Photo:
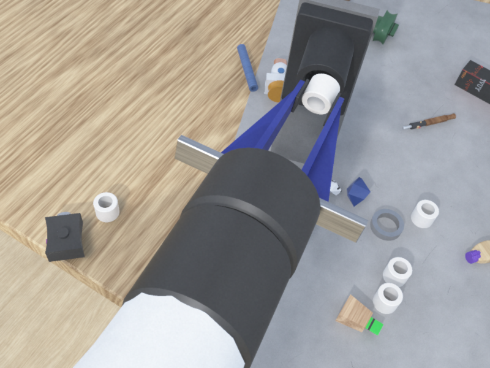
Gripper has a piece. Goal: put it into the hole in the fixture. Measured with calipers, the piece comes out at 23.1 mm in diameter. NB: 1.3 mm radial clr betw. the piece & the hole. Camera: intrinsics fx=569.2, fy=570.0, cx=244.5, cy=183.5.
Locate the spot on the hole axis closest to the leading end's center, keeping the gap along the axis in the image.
(316, 96)
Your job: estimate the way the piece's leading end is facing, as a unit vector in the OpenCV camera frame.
[0.42, -0.77, 0.49]
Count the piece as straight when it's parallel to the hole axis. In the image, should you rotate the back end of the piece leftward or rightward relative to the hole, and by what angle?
Rightward, 9°
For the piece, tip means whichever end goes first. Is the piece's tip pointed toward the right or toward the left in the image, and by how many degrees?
Toward the right, 9°
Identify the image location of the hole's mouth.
(319, 83)
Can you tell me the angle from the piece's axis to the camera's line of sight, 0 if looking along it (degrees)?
49 degrees
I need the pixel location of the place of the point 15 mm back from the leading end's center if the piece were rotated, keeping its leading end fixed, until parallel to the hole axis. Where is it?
(321, 99)
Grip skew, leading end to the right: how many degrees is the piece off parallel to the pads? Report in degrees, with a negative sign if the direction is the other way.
0
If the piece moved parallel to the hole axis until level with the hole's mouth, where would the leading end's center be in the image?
(328, 72)
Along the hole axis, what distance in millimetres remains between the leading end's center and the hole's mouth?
14.2 mm
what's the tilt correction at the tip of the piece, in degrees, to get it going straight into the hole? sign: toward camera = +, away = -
-5°
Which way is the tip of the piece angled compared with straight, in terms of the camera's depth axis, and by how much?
Toward the camera, 5°
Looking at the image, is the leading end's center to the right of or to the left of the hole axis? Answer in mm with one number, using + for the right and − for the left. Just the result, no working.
+4.4
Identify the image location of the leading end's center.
(325, 85)
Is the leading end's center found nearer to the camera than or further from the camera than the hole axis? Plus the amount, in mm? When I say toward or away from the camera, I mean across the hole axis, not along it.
nearer, 13.1 mm
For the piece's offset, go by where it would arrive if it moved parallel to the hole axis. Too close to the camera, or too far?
Too close.
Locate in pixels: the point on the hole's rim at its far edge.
(316, 95)
